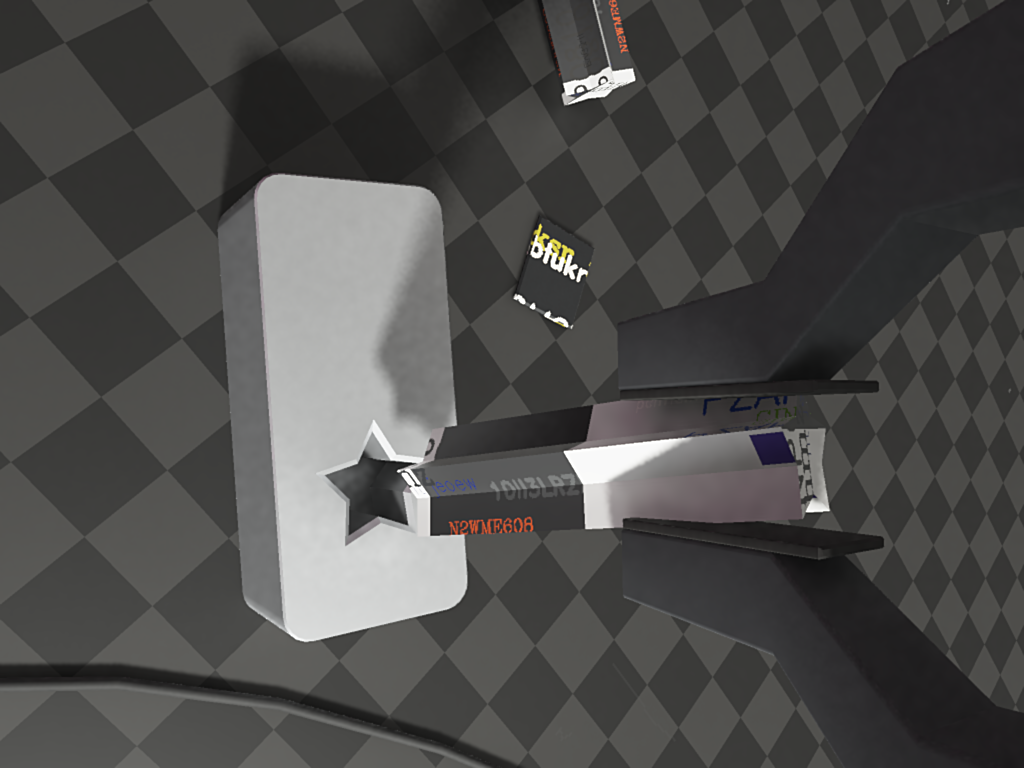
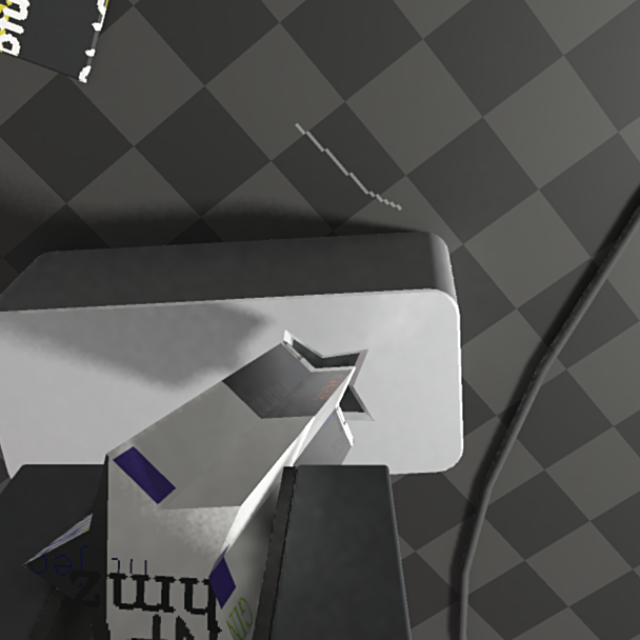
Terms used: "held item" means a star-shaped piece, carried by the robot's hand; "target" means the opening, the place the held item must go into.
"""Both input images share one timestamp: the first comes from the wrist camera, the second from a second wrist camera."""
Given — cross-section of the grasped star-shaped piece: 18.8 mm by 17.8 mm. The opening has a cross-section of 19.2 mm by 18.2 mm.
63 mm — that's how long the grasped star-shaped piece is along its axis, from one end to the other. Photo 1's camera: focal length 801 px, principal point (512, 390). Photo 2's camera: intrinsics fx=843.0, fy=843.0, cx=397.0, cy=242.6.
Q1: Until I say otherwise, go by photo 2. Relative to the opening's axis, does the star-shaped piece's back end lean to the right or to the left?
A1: Left
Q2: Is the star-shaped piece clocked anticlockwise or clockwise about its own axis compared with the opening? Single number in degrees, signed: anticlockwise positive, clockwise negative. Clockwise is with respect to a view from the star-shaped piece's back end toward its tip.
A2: -4
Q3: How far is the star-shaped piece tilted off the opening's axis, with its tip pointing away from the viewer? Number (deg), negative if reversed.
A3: 19
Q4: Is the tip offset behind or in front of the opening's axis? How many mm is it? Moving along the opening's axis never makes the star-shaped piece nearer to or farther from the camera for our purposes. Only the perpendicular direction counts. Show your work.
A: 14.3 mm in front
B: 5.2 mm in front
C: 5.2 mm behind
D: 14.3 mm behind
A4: Photo 2: tip at (303, 401), opening at (314, 388)
Photo 1: tip at (437, 486), opening at (378, 486)
Let g be the gap along the axis, d the offset away from photo 2's camera, and s the offset to the right in photo 2
s ≈ -1.4 mm
In photo 2 it looks 2.2 mm out along the axis: 0.53 g + 0.85 d + 0.01 s = 2.2
In photo 1 it looks 9.9 mm out along the axis: 0.41 g - 0.91 d + 0.03 s = 9.9
Solving: g = 12.6 mm, d = -5.2 mm
Answer: B
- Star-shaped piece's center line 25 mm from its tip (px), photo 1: (558, 474)
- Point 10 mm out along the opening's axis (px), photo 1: (402, 490)
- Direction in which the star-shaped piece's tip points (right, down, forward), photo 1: [-0.80, 0.14, 0.58]
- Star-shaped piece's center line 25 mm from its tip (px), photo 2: (262, 445)
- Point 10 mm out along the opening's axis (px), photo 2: (309, 422)
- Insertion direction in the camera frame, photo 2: [-0.01, -0.38, 0.93]
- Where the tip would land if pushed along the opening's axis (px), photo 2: (310, 360)
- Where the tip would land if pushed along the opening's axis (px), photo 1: (405, 482)
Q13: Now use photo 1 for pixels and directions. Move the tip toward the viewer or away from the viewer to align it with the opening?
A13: Toward
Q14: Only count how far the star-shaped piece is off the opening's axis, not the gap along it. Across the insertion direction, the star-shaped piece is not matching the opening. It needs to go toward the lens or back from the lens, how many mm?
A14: Toward the lens, 5.2 mm.
